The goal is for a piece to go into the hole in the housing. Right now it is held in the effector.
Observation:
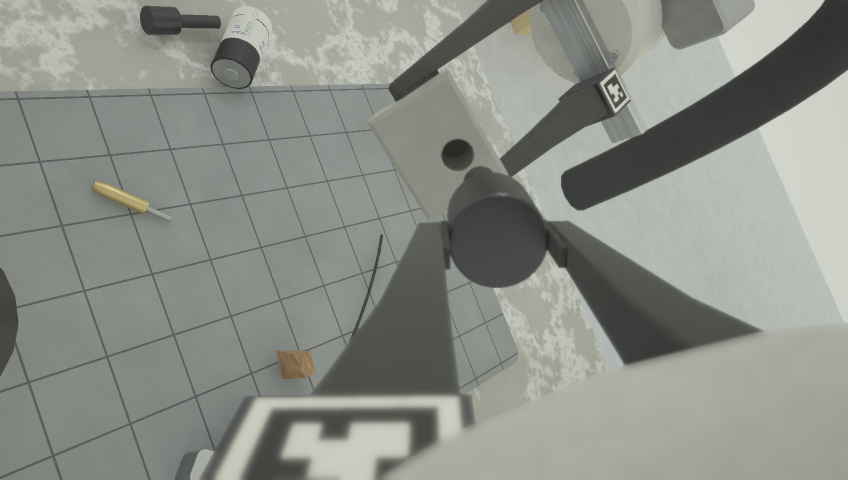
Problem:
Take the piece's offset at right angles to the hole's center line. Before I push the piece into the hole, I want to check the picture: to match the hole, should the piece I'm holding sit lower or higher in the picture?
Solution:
higher
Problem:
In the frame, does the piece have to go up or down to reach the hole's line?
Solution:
It has to go up in the frame.
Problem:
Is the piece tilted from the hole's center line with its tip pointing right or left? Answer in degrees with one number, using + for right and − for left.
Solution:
+1.1
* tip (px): (480, 183)
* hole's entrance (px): (457, 155)
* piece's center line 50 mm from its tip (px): (494, 229)
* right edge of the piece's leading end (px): (497, 183)
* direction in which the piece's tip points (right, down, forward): [0.02, -0.29, 0.96]
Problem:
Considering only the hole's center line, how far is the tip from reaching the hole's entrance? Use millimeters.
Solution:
Hard to tell from nearly end-on: roughly 17 to 39 mm. A look from the side would settle it.
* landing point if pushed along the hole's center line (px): (474, 170)
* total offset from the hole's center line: 7.5 mm
